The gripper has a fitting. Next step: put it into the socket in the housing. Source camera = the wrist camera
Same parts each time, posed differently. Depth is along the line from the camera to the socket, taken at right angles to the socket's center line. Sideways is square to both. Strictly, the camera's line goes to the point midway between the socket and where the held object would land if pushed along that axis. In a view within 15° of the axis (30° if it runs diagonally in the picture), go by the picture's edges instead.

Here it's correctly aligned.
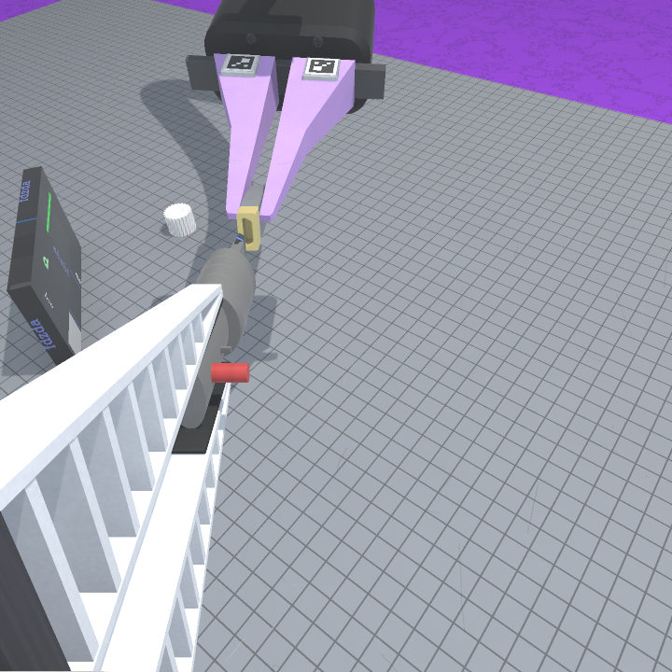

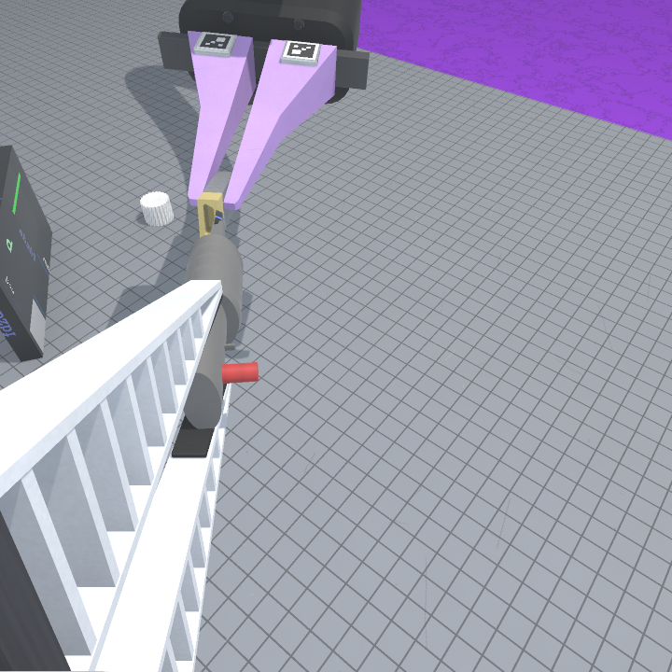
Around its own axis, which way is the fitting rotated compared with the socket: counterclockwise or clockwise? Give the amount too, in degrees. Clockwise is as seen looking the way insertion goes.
3° counterclockwise
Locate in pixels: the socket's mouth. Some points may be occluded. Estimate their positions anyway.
[208, 220]

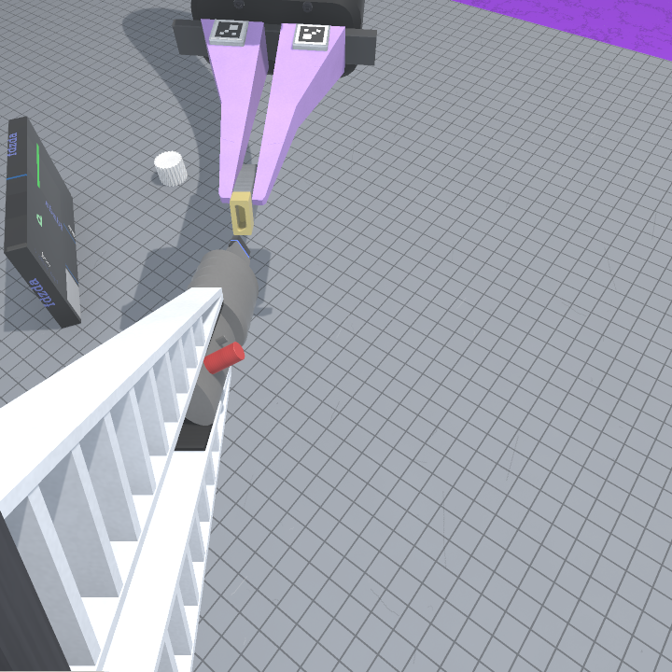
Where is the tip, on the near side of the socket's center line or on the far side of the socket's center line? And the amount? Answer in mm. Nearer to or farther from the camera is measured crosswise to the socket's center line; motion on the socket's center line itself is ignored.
1.9 mm to the near side
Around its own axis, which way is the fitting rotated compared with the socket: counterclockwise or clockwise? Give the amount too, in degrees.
29° counterclockwise
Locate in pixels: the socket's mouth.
[240, 218]

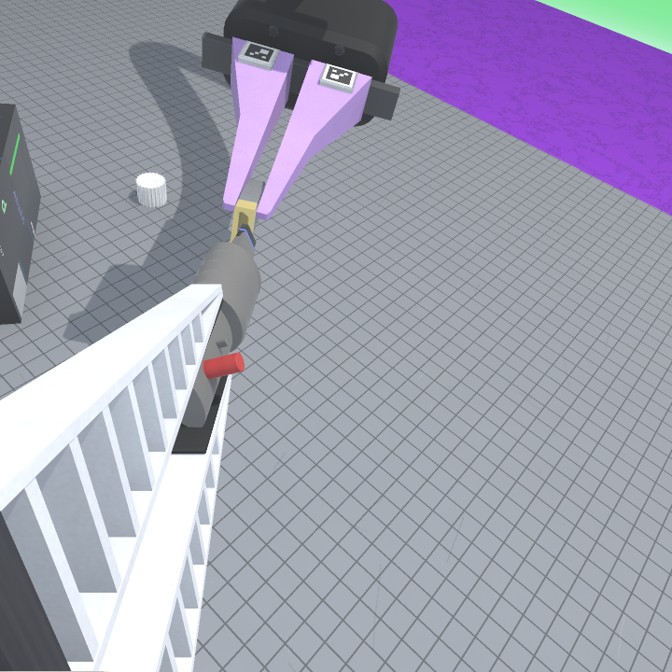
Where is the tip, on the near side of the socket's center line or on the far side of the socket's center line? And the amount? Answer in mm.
2.8 mm to the near side
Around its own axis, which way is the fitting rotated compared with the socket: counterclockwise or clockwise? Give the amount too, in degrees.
30° counterclockwise
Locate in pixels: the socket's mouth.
[242, 226]

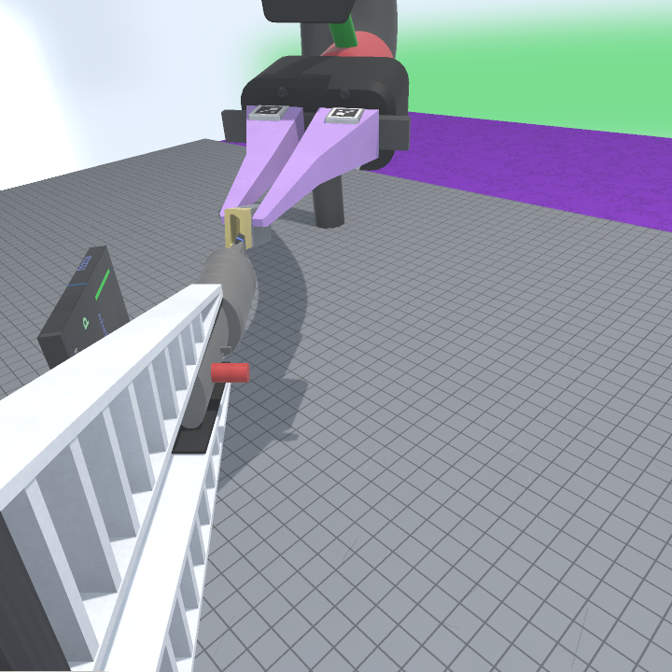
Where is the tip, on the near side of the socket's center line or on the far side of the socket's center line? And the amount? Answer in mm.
1.6 mm to the near side
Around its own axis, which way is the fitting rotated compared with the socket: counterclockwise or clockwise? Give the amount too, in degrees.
0°
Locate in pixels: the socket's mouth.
[234, 230]

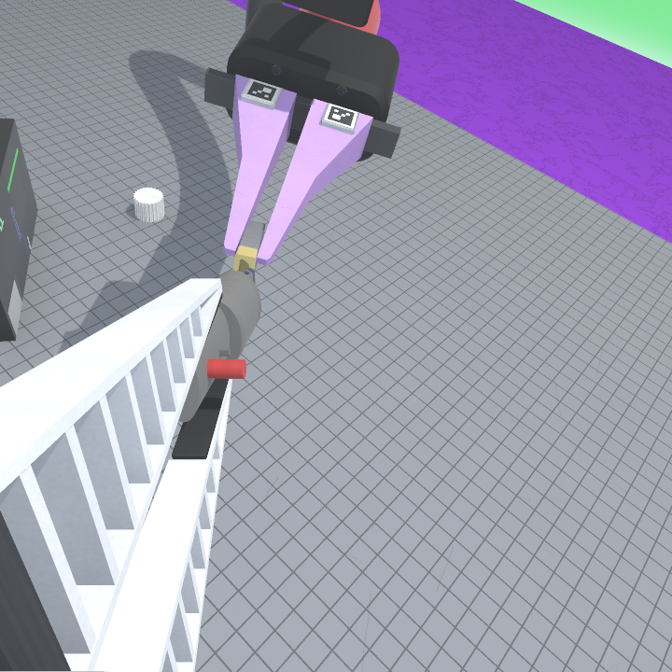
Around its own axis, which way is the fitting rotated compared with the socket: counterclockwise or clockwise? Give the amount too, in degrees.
14° counterclockwise
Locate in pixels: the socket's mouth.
[242, 273]

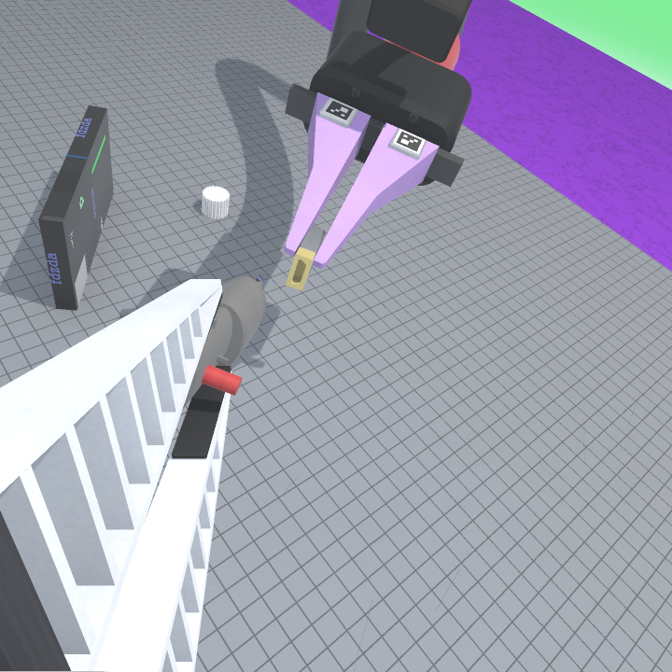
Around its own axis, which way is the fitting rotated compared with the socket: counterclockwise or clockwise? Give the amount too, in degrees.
1° clockwise
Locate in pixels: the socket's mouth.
[298, 272]

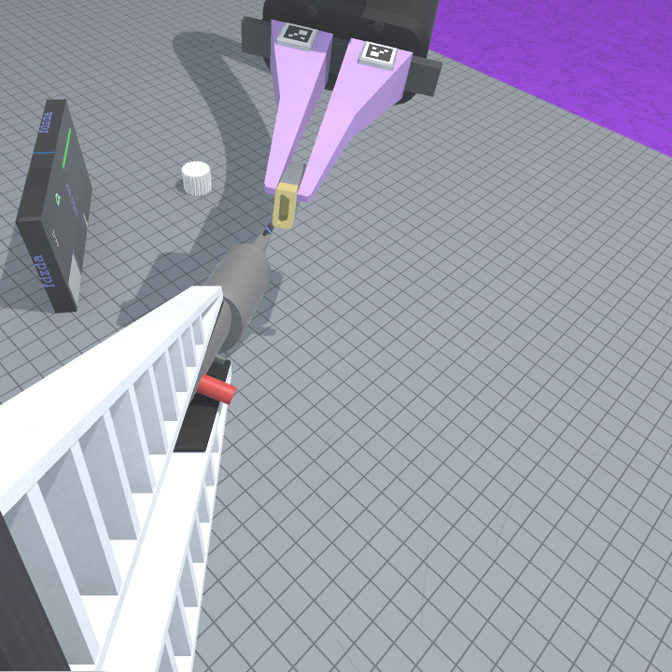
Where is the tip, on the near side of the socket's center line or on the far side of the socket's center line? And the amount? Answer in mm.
4.7 mm to the far side
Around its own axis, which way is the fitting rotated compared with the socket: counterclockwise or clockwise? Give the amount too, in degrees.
14° clockwise
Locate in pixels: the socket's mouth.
[283, 209]
